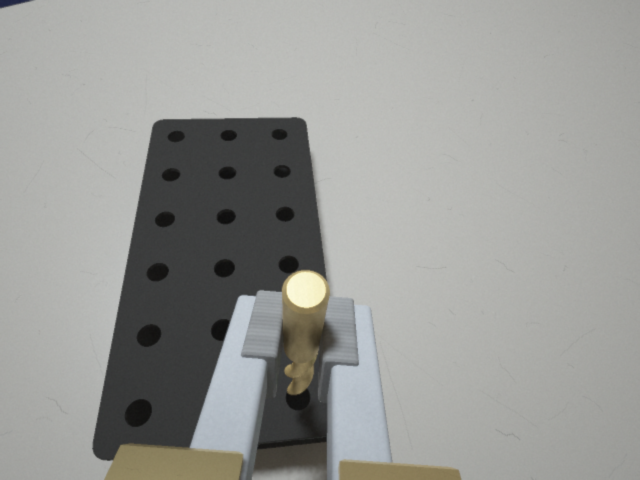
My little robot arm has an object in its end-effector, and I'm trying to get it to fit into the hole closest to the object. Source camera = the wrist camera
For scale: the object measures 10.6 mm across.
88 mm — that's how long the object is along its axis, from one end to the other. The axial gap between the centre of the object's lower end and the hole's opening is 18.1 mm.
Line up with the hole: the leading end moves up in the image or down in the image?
down
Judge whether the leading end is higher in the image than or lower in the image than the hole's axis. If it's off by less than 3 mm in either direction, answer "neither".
neither
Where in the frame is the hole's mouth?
(298, 397)
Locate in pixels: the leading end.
(297, 384)
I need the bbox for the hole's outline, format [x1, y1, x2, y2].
[285, 384, 310, 410]
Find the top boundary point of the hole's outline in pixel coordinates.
(298, 384)
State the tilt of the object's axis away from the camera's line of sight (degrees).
13
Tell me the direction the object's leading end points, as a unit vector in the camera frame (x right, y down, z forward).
[-0.07, 0.55, 0.83]
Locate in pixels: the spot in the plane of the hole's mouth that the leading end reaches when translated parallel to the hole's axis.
(297, 393)
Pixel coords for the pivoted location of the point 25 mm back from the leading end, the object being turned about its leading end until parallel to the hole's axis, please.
(299, 367)
